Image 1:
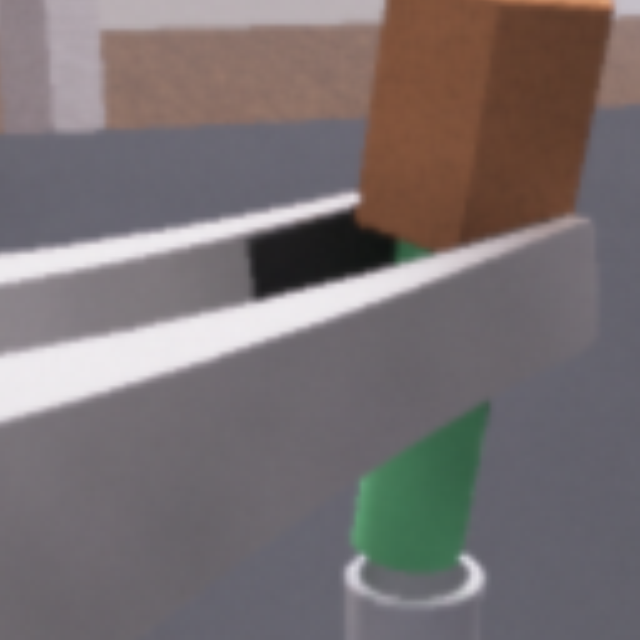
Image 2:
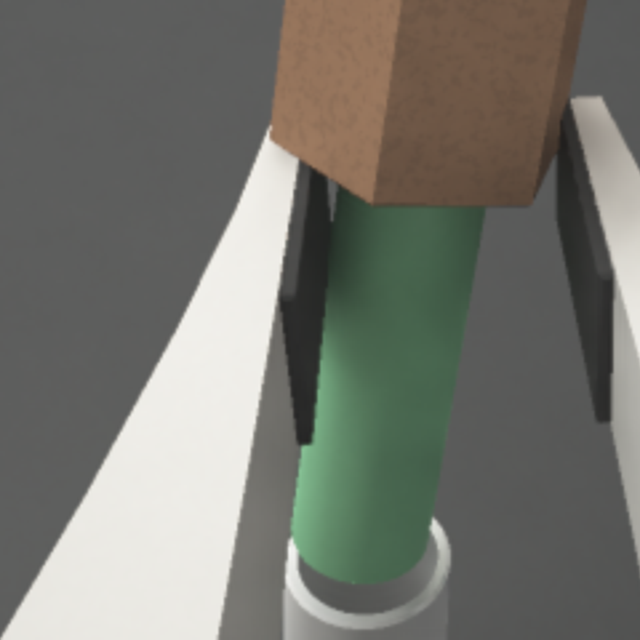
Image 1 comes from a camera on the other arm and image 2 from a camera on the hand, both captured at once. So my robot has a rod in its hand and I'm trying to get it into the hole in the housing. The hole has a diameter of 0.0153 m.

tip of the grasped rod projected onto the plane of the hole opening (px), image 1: x=406, y=572
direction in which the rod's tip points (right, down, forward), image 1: [-0.18, 0.87, 0.45]
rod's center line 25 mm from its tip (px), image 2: x=391, y=326
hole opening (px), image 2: x=368, y=554
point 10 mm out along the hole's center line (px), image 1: x=416, y=506
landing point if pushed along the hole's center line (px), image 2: x=359, y=559
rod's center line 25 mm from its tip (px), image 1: x=436, y=374
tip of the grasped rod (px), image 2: x=360, y=530
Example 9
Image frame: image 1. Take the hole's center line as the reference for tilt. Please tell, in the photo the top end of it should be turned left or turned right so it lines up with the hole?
left
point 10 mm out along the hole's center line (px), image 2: x=369, y=482
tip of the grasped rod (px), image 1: x=407, y=545
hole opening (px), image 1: x=414, y=573
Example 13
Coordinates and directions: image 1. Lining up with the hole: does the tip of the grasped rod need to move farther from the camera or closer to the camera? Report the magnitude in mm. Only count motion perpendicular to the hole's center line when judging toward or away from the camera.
0 mm
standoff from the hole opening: 4 mm
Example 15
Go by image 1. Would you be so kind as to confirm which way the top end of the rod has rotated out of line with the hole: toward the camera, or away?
Toward
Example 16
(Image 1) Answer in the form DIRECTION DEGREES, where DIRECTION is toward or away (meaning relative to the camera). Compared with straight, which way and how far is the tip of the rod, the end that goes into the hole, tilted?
away 2
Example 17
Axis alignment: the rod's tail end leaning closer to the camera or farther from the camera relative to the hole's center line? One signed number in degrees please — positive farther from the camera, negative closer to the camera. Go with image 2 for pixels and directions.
+4
